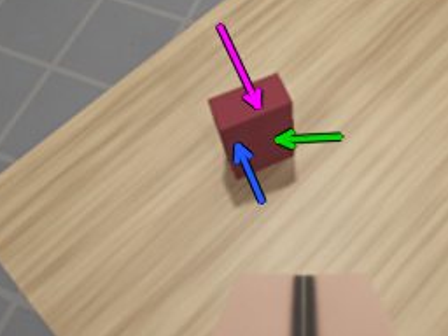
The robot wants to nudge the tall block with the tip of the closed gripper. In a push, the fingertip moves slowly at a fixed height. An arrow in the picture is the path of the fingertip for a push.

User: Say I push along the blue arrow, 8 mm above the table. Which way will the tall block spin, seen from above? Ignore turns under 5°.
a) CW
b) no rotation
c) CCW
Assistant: a
